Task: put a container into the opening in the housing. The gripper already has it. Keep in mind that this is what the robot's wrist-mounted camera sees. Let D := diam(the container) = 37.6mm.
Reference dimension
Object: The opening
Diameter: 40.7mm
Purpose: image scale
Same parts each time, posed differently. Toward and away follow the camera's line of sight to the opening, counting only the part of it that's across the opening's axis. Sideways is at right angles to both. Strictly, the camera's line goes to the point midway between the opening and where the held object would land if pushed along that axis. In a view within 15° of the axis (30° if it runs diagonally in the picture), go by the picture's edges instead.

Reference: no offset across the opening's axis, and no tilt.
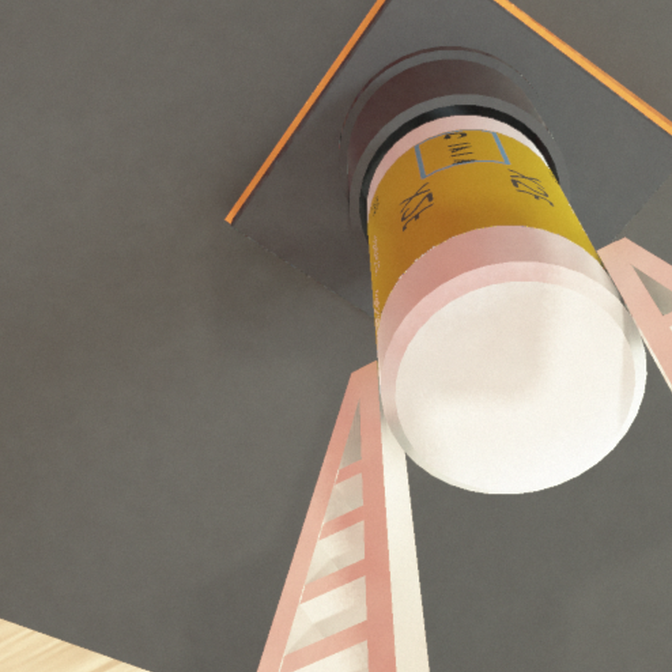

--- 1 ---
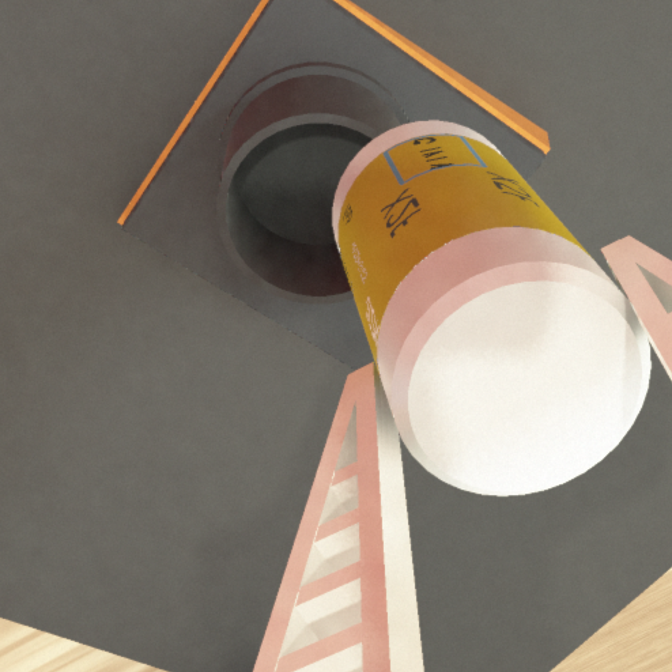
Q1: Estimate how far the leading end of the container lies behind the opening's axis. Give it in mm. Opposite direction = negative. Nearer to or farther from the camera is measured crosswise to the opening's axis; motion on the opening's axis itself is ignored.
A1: -4.9

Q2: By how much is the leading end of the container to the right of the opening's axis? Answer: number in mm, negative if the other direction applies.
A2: +21.9

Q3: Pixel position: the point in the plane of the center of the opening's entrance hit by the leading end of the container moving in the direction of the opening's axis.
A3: (416, 179)

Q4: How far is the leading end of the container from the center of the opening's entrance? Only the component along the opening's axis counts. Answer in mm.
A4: 17.7 mm

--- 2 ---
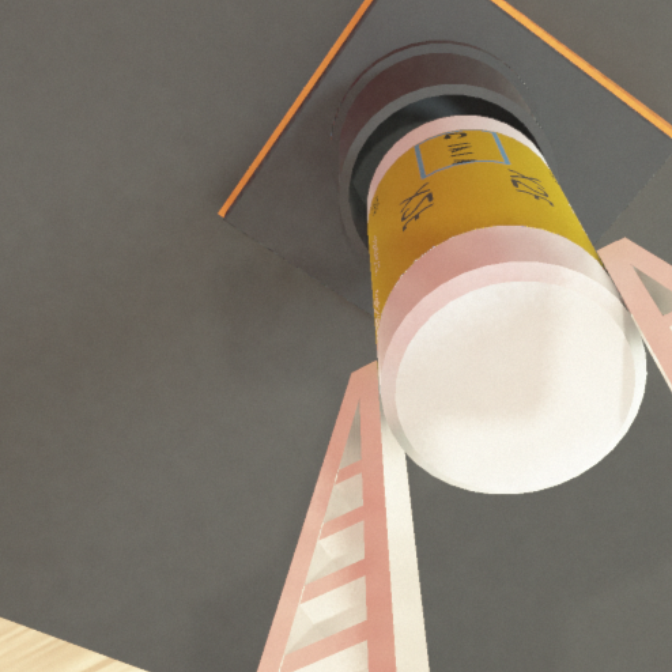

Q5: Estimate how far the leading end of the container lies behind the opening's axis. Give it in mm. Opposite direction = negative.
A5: +1.8

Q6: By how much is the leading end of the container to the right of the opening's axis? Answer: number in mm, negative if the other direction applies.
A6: +1.6

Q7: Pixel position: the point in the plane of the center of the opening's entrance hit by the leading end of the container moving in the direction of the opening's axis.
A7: (458, 199)

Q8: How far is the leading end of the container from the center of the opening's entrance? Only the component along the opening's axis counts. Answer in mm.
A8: 2.9 mm

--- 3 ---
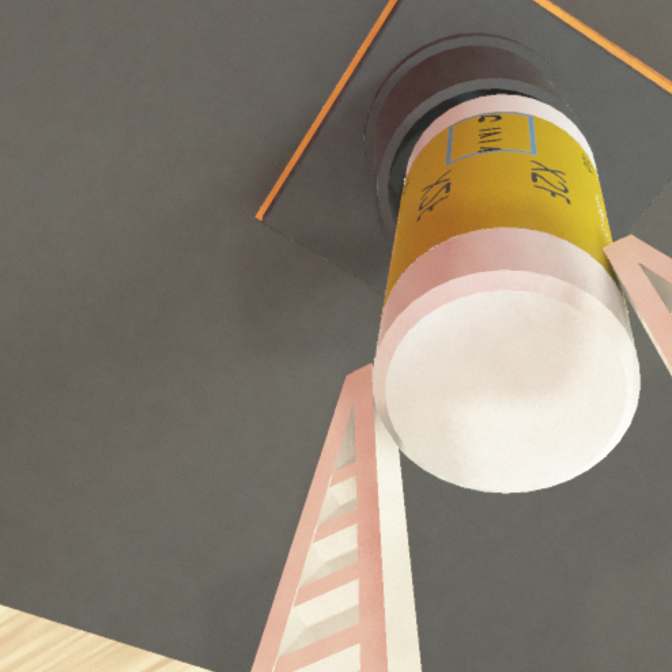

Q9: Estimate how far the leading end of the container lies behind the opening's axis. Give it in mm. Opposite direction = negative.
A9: -1.6

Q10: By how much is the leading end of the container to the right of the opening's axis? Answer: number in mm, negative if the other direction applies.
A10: +2.6

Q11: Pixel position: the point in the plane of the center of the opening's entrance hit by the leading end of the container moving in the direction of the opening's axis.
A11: (496, 175)

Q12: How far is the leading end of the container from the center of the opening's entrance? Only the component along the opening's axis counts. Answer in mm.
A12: 4.9 mm

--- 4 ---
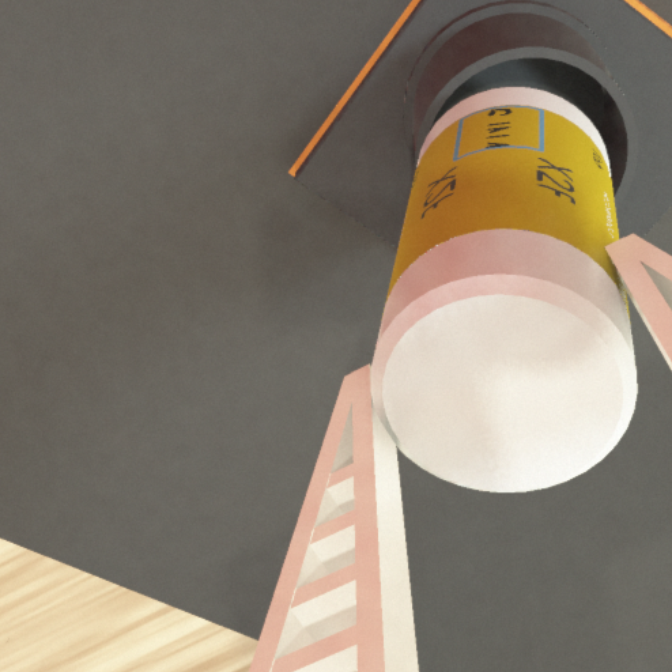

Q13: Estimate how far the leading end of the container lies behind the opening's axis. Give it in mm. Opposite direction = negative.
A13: +0.5

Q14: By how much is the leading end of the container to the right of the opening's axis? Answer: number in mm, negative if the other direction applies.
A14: -3.5

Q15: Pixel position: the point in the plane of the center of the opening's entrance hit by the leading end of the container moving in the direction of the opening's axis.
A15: (509, 166)

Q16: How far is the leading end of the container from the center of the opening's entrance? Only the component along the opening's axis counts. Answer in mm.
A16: 5.3 mm

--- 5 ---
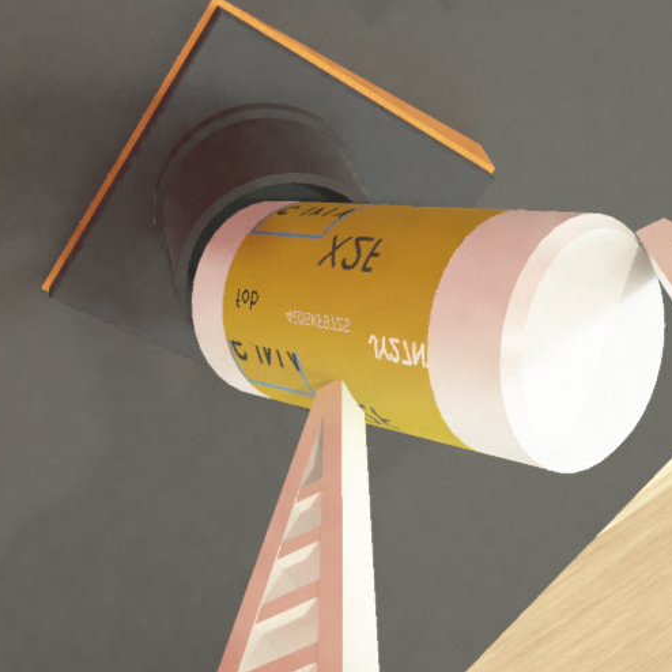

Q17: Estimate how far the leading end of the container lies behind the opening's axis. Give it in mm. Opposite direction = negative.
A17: -2.5

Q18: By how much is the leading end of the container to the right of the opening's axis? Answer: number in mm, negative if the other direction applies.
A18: -5.3

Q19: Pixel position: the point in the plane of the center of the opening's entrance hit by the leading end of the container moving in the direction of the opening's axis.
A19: (258, 274)

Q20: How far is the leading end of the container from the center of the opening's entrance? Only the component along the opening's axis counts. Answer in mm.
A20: 10.0 mm
